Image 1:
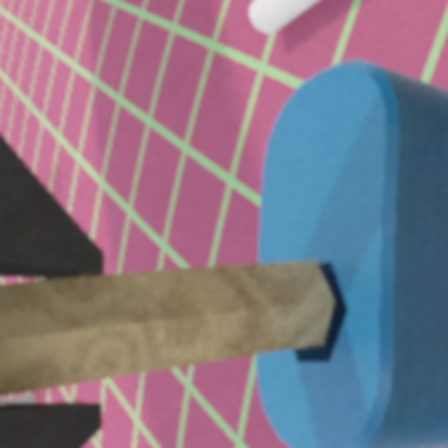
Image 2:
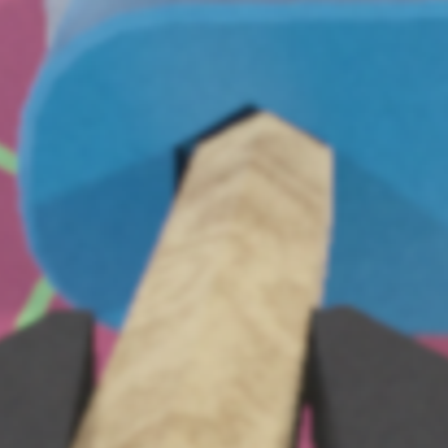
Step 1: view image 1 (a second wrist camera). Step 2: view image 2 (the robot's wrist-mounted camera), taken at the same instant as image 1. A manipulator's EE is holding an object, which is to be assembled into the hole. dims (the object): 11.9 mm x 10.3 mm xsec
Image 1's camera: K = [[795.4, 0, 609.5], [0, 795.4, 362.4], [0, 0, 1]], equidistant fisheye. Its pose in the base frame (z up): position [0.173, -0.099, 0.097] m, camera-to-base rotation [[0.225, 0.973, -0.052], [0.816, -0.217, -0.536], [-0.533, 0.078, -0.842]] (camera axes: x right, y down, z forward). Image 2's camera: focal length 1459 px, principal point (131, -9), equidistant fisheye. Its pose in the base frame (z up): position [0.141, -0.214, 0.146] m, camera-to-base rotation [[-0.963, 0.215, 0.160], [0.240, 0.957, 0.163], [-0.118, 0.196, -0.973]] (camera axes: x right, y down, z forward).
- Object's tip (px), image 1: (305, 303)
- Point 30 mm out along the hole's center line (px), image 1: (89, 301)
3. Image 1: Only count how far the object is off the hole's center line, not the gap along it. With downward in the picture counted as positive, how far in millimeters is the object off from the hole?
-1 mm
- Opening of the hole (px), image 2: (250, 187)
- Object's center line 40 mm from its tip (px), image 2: (199, 434)
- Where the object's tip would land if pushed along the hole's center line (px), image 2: (264, 181)
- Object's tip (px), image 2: (264, 185)
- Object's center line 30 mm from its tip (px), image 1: (83, 329)
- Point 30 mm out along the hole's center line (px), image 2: (267, 349)
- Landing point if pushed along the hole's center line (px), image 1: (310, 303)
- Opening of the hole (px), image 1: (312, 312)
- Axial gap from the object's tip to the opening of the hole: 1 mm
